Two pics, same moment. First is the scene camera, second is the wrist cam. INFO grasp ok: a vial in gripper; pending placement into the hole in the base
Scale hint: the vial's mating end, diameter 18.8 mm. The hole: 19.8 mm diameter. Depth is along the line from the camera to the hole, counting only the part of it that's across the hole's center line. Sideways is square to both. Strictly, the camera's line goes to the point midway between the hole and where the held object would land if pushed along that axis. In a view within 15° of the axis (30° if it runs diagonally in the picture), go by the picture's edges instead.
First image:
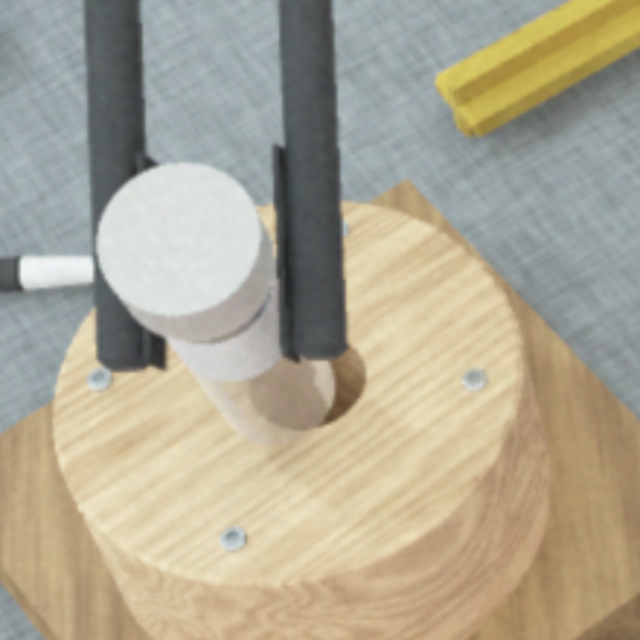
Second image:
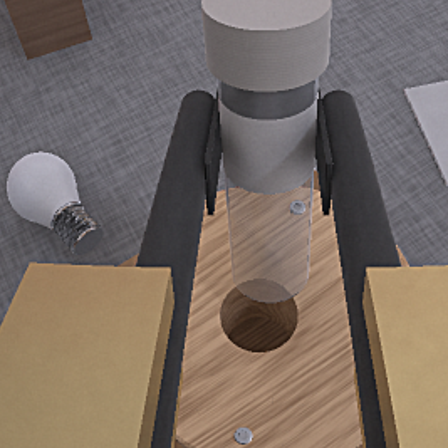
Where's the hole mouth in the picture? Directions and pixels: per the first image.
(307, 381)
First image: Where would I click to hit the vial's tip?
(278, 391)
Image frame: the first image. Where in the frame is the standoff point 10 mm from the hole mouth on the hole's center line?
(295, 346)
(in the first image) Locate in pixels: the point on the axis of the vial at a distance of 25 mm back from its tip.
(247, 345)
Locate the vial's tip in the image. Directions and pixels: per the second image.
(270, 274)
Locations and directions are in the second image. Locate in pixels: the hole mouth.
(259, 315)
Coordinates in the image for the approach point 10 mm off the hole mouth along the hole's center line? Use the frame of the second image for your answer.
(259, 302)
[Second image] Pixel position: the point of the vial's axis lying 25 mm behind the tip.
(269, 202)
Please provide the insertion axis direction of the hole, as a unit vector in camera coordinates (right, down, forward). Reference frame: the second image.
[-0.02, 0.57, 0.82]
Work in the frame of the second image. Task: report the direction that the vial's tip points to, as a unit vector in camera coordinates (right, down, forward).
[0.01, 0.79, 0.61]
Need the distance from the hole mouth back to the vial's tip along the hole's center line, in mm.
8.6
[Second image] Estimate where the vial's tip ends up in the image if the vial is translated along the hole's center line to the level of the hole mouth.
(269, 286)
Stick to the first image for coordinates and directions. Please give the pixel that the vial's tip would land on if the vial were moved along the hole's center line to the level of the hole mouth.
(288, 420)
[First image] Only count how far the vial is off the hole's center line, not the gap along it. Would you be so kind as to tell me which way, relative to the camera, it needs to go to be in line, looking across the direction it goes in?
Away from the camera
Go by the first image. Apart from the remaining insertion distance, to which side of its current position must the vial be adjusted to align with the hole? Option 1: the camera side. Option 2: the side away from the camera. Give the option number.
2
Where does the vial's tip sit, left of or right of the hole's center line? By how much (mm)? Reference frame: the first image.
5.1 mm left
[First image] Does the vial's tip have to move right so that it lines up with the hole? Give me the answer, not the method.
yes
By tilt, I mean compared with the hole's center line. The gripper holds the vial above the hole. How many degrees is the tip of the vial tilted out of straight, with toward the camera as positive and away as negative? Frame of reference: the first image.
-17.3°
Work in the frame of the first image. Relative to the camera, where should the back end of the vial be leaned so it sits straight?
Away from the camera
